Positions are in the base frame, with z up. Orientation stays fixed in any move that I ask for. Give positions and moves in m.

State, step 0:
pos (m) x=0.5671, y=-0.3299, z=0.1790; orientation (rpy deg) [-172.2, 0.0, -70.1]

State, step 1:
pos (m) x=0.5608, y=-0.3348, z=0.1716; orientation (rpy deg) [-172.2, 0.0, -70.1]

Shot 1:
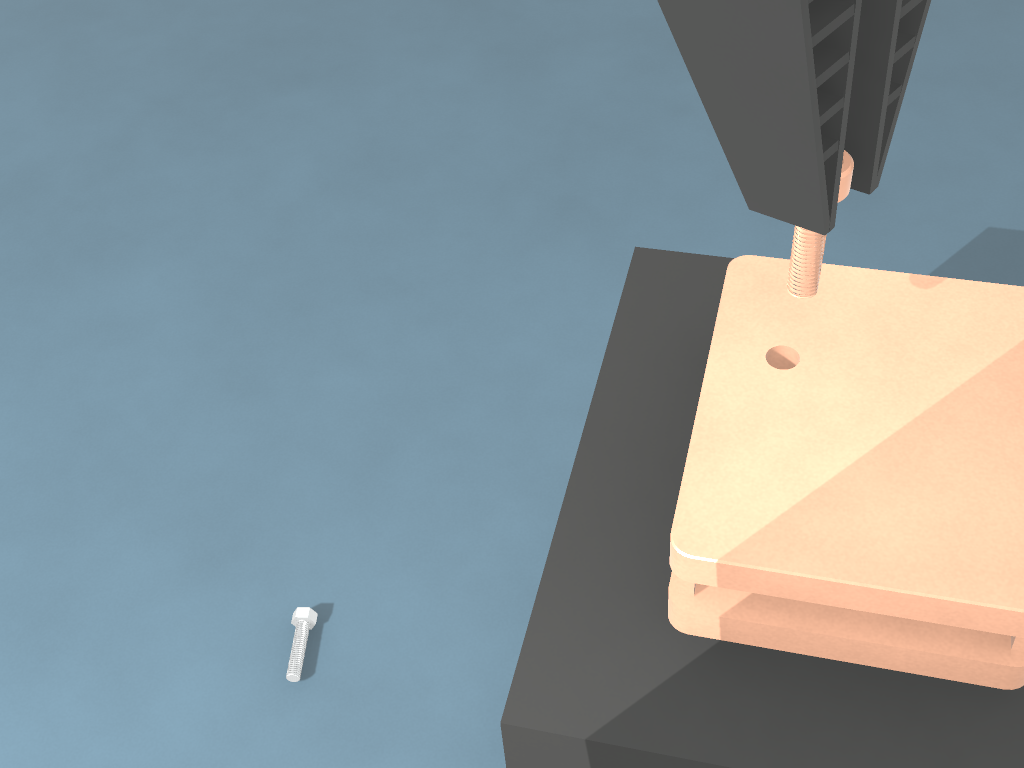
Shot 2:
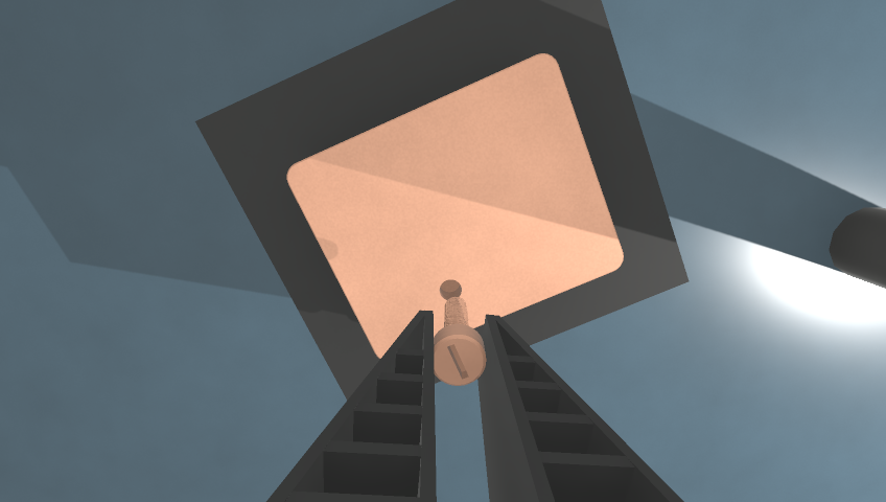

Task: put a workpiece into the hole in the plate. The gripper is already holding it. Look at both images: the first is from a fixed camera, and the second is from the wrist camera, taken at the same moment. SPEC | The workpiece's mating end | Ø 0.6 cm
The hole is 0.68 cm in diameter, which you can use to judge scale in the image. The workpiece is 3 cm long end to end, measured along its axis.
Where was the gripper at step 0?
x=0.5671, y=-0.3299, z=0.1790
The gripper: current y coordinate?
-0.3348
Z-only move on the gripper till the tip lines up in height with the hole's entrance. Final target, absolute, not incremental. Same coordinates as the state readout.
x=0.5608, y=-0.3348, z=0.1512
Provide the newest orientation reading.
[-172.2, 0.0, -70.1]
